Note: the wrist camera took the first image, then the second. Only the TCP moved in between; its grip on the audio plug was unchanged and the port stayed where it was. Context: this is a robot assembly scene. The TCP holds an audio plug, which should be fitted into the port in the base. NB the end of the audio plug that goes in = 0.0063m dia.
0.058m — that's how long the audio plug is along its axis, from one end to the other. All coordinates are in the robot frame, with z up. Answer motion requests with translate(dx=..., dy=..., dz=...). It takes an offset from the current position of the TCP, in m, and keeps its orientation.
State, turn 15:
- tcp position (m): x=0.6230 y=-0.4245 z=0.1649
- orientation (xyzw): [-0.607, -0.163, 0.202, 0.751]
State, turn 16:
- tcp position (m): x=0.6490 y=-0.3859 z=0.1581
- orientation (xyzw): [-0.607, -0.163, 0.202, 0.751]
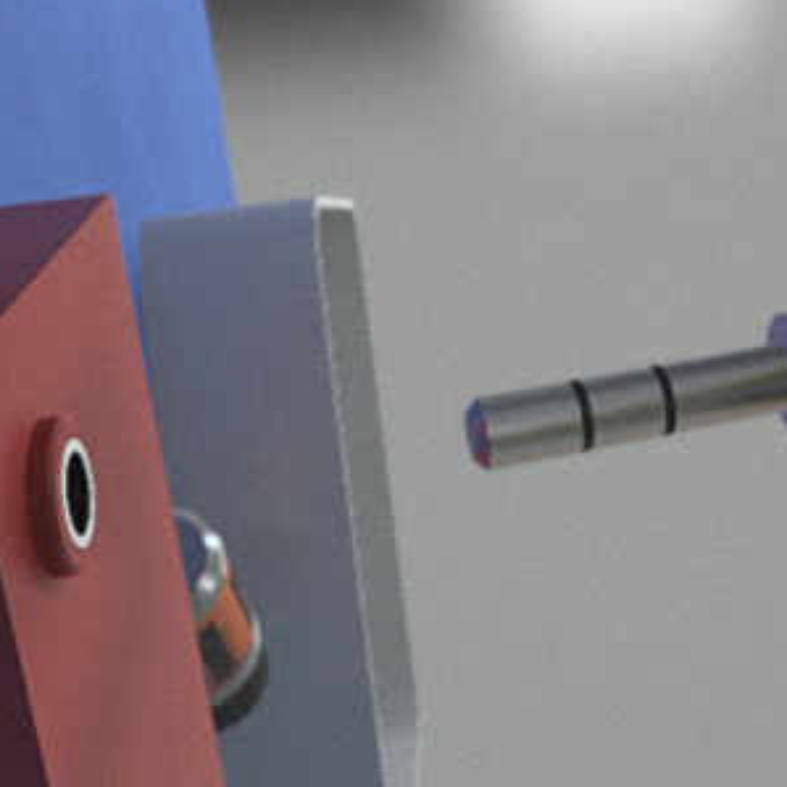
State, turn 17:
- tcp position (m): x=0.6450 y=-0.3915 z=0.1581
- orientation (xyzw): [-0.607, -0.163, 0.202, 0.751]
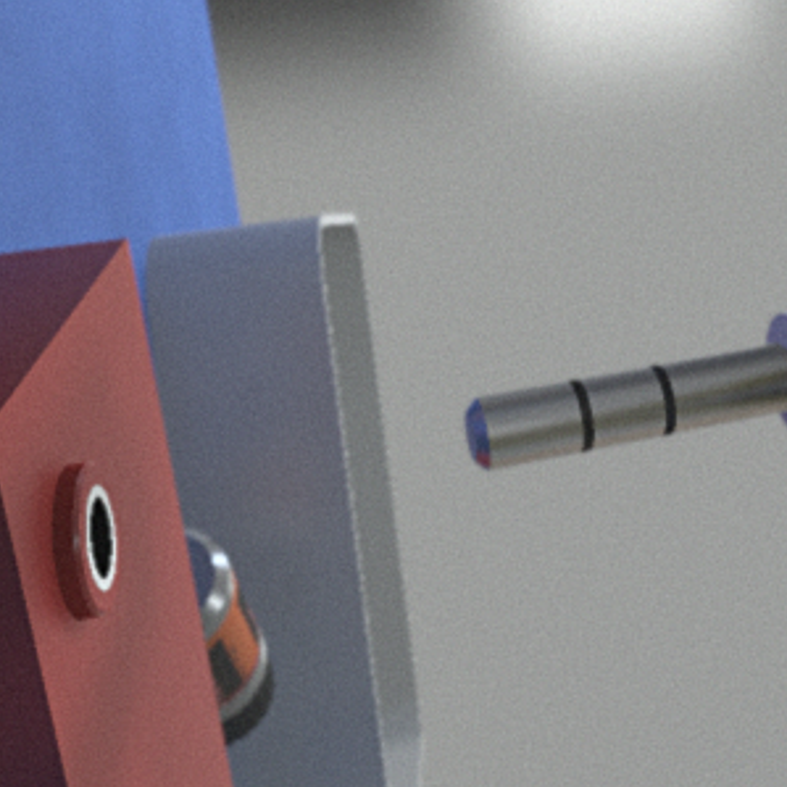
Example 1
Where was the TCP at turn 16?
x=0.6490 y=-0.3859 z=0.1581
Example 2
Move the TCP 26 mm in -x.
translate(dx=-0.0260, dy=0.0000, dz=0.0000)
